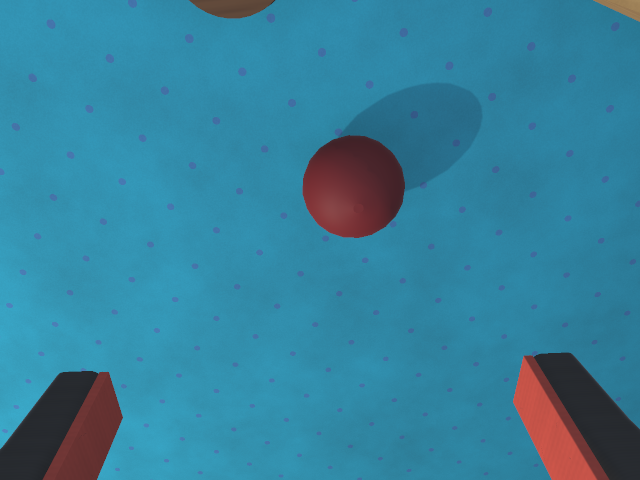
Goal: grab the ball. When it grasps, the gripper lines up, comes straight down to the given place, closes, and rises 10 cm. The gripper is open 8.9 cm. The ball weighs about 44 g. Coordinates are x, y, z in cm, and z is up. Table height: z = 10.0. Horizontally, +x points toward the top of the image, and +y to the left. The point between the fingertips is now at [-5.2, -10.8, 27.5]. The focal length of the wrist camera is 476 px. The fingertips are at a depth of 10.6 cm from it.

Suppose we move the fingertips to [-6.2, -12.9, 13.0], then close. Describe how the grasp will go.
It's held firmly, and lifts cleanly.
